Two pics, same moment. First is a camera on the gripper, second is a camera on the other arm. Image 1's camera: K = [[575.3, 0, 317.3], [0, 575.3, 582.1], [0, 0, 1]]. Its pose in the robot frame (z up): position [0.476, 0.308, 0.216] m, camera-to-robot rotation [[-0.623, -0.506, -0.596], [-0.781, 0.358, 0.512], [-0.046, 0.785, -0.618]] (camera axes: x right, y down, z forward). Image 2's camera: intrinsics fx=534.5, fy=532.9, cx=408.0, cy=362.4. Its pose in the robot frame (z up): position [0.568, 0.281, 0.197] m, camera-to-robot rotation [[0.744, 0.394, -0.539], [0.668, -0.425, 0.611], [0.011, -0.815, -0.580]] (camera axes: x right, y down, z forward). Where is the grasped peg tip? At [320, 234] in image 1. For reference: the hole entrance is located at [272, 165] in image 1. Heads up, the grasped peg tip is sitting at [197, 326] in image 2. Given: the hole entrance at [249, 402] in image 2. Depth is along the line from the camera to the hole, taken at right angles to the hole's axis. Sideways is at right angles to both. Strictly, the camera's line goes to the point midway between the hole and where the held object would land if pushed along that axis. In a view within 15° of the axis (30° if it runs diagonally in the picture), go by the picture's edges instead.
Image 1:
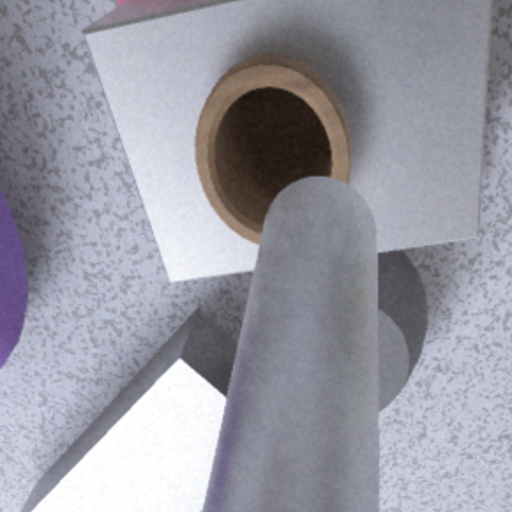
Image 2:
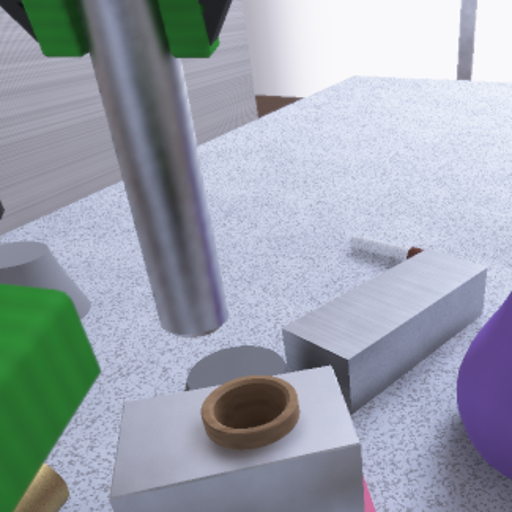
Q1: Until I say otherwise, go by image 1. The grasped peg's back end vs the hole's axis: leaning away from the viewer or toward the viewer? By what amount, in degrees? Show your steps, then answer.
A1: Tip at [320, 234]
50 mm back along its center line: [294, 494]
If it were straight, that would be at [296, 463]
The difference has a component of 31.3 px away from the viewer
At about 8.24 px/mm, that's 31.3 / 8.24 = 3.8 mm
Its back end leans asin(3.8 / 50) = 4° that way, so its tip points toward the viewer
Answer: away, 4 degrees
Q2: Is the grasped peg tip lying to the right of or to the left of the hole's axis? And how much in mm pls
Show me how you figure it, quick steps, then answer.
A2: Tip at [320, 234], hole at [272, 165]
Gap along the axis ≈ 25.0 mm
Pushed straight in, it lands at [326, 174]
Its miss has a component of 55.2 px to the right
Scale that way ≈ 6.01 px/mm
Offset = 55.2 / 6.01 = 9.2 mm
Answer: right, 9.2 mm
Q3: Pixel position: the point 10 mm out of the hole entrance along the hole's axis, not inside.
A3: [266, 186]
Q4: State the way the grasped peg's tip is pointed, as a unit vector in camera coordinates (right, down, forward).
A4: [0.05, -0.83, 0.56]
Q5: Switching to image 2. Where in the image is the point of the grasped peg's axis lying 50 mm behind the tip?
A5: [148, 108]
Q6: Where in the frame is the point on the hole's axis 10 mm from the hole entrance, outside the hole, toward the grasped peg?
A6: [244, 373]
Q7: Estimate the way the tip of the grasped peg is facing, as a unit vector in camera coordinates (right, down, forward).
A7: [-0.01, 0.86, 0.52]
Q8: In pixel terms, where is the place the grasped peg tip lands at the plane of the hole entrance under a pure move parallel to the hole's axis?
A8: [216, 402]
